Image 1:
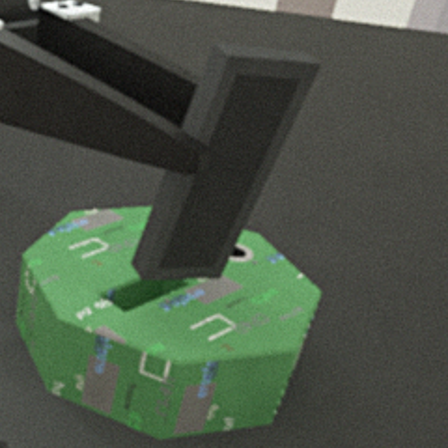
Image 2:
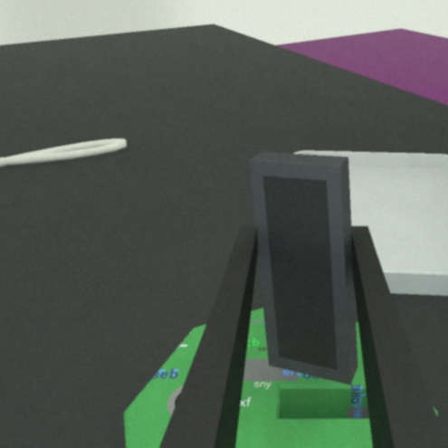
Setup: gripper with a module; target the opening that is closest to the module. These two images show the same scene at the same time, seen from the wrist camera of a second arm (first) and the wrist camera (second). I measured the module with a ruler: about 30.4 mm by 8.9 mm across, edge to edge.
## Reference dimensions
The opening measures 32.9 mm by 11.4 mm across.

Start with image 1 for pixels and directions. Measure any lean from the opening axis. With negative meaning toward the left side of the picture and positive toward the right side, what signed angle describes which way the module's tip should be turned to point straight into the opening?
+8.2°
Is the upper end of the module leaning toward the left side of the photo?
No
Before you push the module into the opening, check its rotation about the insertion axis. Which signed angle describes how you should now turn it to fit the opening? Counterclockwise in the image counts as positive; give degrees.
+21.2°
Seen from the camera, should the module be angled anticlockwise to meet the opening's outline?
Yes
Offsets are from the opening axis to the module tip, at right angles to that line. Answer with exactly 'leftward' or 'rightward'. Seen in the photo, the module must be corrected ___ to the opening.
leftward
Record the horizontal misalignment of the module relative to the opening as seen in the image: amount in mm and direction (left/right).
8 mm right
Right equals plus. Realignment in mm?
-8 mm
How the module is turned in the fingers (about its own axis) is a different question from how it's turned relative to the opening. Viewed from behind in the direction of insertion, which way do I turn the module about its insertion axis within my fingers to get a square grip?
Anticlockwise
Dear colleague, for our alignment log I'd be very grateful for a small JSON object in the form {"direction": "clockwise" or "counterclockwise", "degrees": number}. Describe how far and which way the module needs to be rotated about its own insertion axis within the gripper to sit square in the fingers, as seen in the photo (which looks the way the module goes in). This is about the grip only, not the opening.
{"direction": "counterclockwise", "degrees": 21.5}
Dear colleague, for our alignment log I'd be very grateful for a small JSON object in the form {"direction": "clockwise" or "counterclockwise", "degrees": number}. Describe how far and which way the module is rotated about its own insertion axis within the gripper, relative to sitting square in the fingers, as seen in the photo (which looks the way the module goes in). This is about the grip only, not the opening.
{"direction": "clockwise", "degrees": 21.5}
